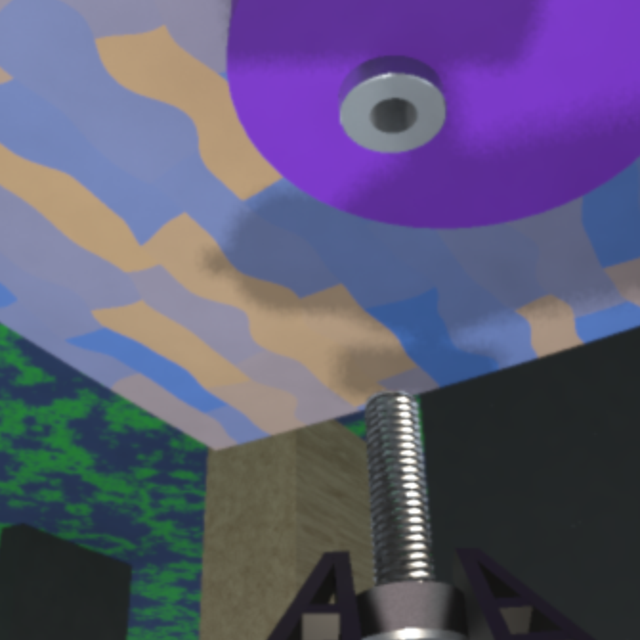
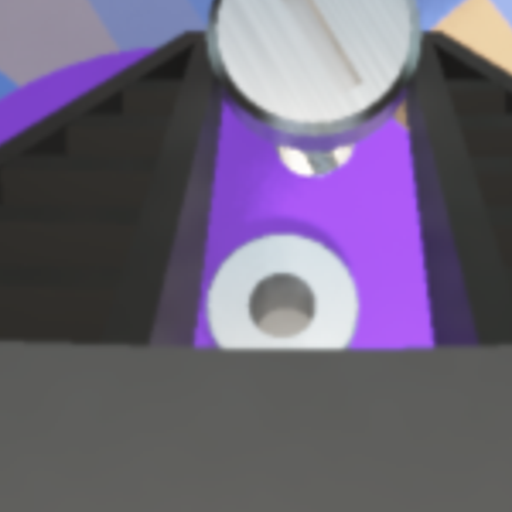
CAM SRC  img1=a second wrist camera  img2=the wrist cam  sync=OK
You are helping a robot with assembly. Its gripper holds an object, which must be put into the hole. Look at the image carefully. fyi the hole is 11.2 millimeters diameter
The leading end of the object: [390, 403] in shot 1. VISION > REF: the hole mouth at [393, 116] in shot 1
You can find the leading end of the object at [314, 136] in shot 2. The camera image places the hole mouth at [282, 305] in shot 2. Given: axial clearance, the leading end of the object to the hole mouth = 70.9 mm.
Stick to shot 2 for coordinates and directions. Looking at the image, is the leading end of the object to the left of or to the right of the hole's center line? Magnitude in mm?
5 mm right
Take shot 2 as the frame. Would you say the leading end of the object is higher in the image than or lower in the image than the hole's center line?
Higher
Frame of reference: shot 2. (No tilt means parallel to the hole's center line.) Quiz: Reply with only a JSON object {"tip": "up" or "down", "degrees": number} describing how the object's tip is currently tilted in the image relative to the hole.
{"tip": "up", "degrees": 8}
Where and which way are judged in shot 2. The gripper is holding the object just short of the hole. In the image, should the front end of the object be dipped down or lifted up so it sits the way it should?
down
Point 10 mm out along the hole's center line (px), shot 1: [397, 146]
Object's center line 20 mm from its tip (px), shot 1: [398, 500]
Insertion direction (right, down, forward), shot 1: [0.00, -0.83, 0.56]
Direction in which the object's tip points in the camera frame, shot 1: [0.00, -0.75, 0.66]
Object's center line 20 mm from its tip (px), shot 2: [314, 98]
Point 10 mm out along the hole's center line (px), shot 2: [281, 291]
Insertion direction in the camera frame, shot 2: [0.00, 0.47, 0.88]
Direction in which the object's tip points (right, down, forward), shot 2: [0.00, 0.35, 0.94]
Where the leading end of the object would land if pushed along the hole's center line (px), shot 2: [314, 278]
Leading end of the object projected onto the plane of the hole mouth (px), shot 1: [369, 130]
